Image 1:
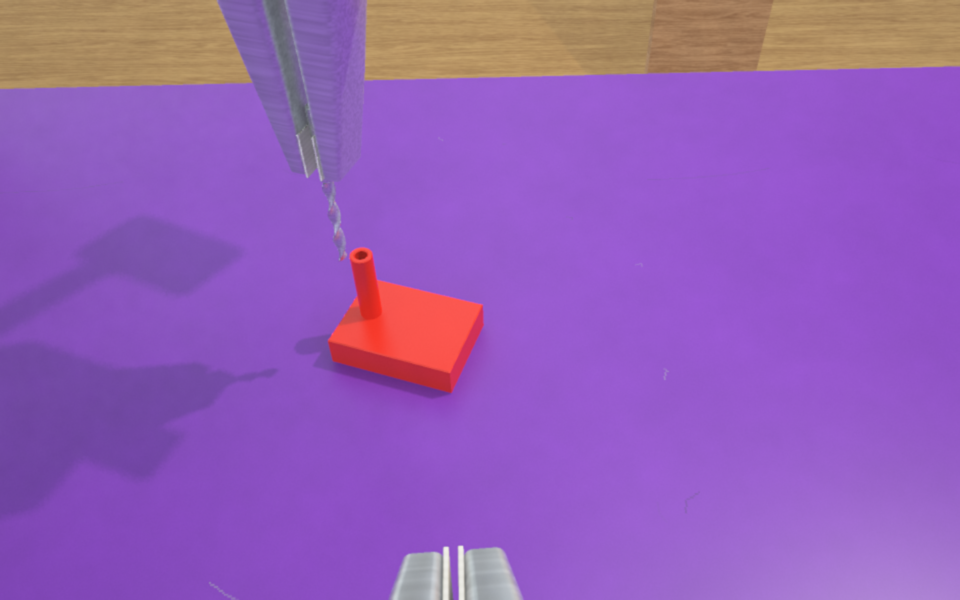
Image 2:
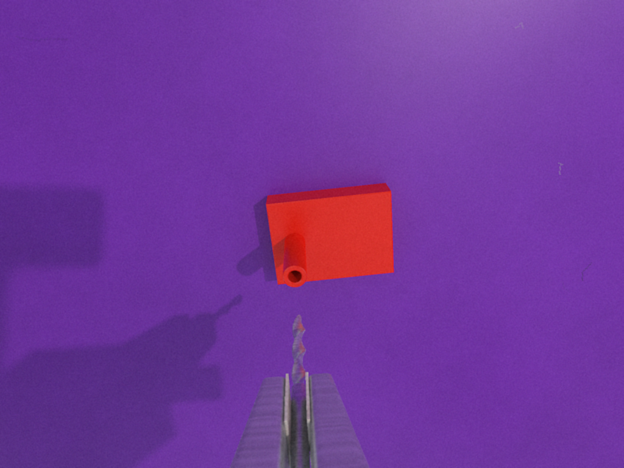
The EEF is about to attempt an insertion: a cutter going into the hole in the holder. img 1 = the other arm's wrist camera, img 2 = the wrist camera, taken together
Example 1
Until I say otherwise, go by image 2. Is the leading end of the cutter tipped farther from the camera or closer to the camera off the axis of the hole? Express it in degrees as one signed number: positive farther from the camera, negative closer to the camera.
0
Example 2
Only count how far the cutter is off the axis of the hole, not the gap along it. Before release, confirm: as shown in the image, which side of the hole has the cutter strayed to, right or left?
Right
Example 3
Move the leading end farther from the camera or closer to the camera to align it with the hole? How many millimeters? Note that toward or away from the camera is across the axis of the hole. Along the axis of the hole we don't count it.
13.3 mm closer
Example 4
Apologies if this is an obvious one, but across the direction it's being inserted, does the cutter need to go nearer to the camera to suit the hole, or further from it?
nearer
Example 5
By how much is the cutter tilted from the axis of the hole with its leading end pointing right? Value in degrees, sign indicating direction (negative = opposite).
0
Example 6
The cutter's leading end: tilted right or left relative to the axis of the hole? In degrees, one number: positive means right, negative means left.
0
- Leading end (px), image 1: [342, 257]
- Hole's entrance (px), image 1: [360, 254]
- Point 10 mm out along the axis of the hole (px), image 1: [357, 236]
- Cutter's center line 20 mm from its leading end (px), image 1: [334, 218]
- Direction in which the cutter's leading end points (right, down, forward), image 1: [0.03, 0.70, 0.71]
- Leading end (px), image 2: [298, 320]
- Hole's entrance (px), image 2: [294, 277]
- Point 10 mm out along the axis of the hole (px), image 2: [294, 289]
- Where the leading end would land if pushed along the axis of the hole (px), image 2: [298, 306]
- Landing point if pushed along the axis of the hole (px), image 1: [346, 275]
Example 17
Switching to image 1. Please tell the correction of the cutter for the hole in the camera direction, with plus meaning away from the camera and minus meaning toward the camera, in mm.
+11.2 mm
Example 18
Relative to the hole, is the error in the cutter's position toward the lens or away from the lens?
Toward the lens
